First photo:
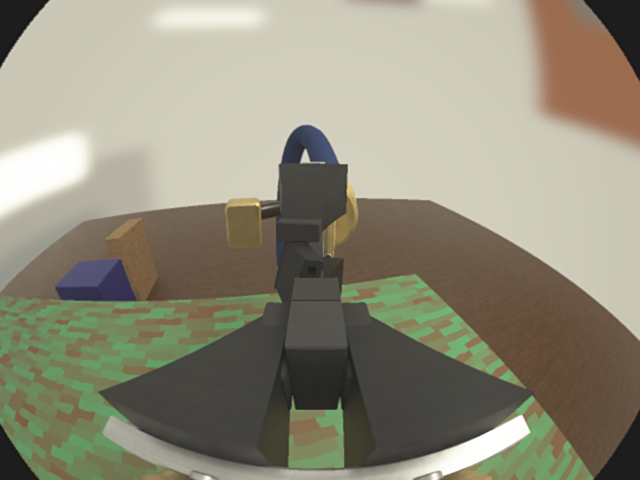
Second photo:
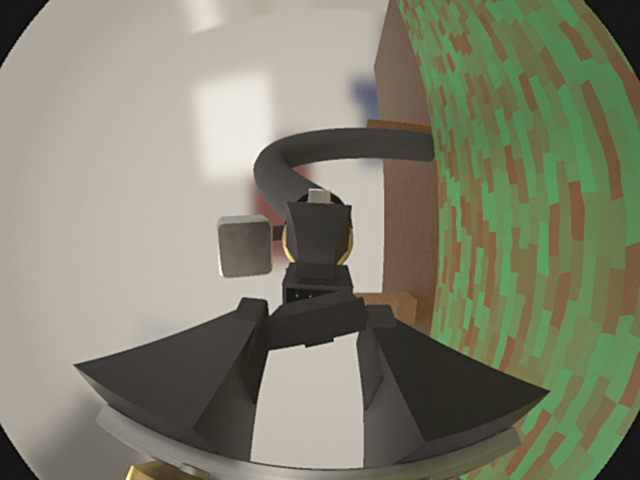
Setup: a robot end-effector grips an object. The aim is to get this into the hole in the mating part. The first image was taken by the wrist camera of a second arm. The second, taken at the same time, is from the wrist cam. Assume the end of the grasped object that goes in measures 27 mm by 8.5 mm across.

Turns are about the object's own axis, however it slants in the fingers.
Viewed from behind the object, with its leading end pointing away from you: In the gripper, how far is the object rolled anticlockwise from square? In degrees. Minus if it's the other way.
17

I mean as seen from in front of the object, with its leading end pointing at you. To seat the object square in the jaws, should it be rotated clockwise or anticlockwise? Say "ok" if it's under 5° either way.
anticlockwise

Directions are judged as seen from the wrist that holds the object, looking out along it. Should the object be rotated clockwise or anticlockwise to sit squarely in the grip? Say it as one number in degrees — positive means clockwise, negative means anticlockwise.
17
